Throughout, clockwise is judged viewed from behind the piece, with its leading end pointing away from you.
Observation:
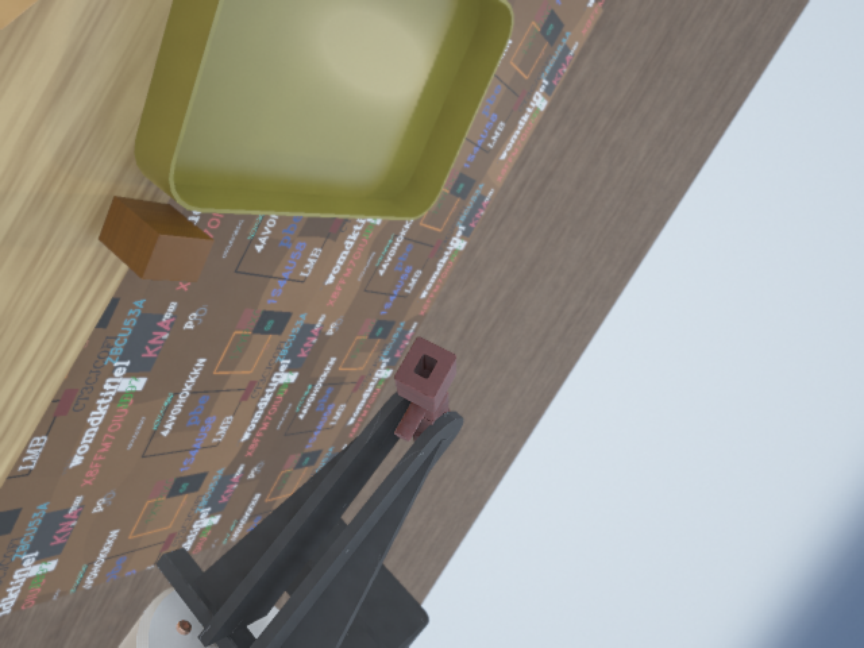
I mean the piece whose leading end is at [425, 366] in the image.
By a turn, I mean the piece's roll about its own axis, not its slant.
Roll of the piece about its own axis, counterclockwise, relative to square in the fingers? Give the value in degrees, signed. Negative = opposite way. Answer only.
-16.7
